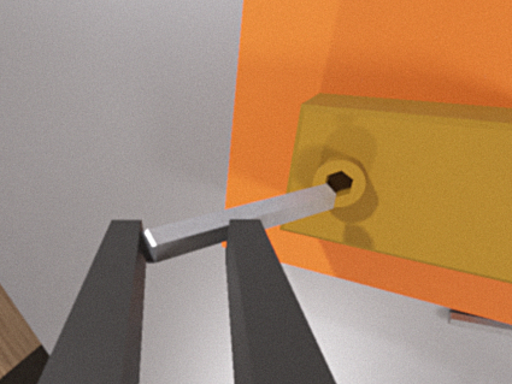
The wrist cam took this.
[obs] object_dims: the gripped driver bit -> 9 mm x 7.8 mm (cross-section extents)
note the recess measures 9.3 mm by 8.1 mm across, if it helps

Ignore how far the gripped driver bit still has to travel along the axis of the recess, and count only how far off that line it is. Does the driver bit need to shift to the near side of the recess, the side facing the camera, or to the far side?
near

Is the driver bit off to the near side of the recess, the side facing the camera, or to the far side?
far

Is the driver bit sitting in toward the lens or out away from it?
out

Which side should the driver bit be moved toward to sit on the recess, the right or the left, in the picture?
right

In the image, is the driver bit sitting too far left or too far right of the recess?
Left

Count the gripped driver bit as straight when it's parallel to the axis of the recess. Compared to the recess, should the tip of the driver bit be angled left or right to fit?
Left.

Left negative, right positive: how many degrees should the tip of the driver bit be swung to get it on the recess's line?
-30°
